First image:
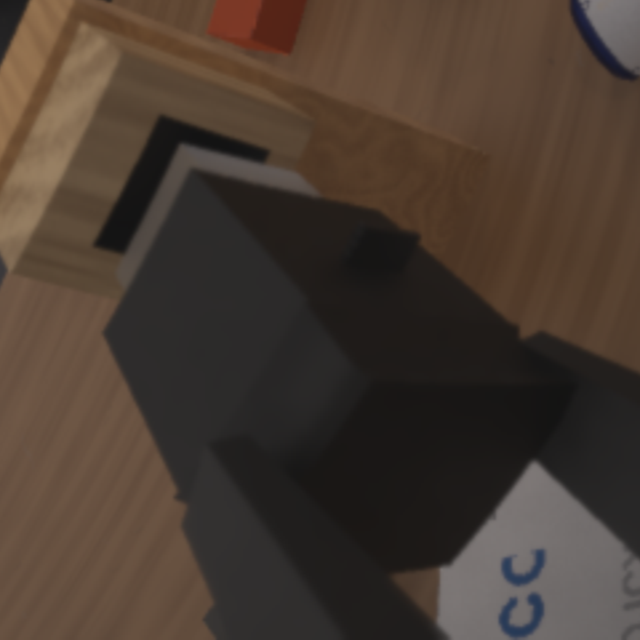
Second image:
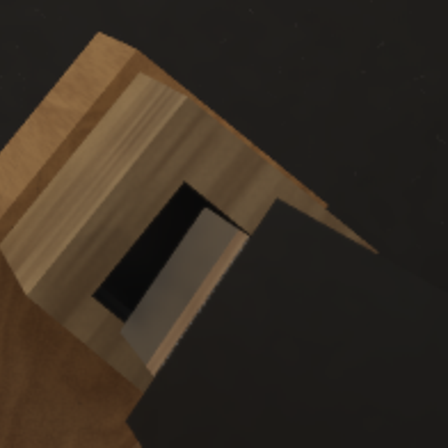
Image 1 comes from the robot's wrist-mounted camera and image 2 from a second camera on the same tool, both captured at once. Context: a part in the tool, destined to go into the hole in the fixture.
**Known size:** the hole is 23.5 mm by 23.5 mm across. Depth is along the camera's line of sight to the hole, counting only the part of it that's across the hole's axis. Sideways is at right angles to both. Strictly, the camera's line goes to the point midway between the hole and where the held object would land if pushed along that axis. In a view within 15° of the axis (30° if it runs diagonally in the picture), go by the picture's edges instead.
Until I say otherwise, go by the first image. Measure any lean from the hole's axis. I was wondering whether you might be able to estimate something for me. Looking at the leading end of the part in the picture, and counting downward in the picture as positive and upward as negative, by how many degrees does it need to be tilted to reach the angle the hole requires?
+3.3°
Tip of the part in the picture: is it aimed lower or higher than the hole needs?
higher
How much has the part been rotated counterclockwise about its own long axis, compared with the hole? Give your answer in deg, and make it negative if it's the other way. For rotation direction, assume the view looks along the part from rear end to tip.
3.2
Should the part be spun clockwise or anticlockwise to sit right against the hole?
clockwise
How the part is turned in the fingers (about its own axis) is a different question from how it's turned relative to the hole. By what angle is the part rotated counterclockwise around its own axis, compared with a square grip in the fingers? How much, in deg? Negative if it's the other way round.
-17.9
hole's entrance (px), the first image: (184, 199)
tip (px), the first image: (206, 221)
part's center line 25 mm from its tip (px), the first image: (278, 310)
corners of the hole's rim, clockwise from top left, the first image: (159, 113), (271, 150), (205, 275), (91, 246)
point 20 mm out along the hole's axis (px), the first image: (243, 257)
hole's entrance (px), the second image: (196, 286)
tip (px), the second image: (223, 313)
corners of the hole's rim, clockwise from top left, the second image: (184, 180), (301, 276), (208, 392), (91, 296)
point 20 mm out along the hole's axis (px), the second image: (274, 363)
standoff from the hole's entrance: 7.9 mm
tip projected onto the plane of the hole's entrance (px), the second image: (195, 286)
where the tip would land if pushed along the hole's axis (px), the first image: (184, 199)
